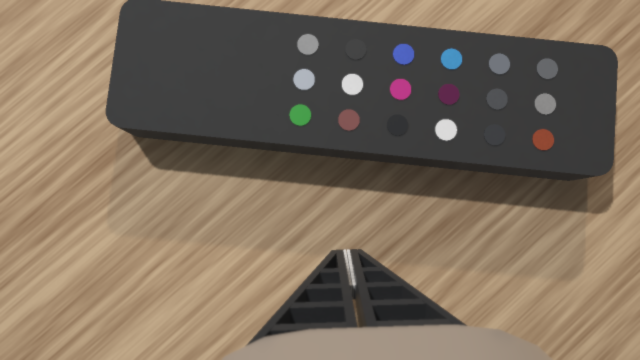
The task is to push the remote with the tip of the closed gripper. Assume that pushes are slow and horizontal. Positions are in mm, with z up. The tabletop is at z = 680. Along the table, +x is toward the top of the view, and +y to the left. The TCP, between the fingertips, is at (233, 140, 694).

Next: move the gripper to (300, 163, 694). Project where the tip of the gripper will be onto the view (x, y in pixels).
(279, 56)

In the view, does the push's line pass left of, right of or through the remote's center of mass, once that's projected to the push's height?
Left of it

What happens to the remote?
It slides, and turns clockwise by about 20° (seen from above).
